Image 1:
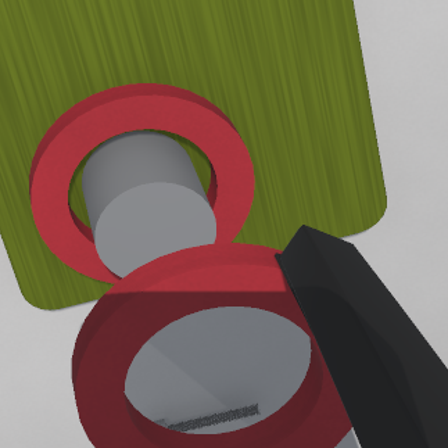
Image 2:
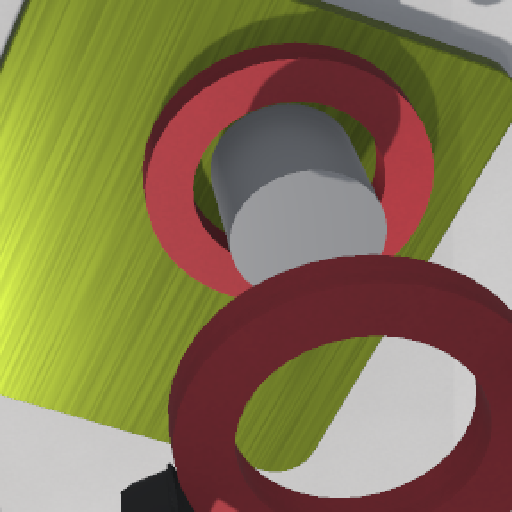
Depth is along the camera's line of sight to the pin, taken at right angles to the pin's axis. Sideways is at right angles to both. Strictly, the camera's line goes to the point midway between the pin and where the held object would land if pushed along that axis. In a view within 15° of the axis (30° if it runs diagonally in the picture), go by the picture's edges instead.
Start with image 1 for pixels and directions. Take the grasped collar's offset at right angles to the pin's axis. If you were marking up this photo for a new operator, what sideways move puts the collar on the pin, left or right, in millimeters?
Left, 2.8 mm
